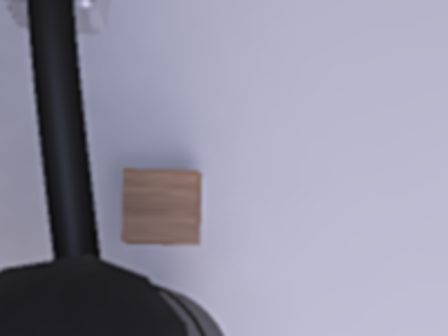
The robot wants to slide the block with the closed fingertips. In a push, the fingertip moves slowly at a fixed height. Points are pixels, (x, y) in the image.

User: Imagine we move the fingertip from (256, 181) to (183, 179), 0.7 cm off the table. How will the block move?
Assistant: It slides, and turns counterclockwise by about 15° (seen from above).
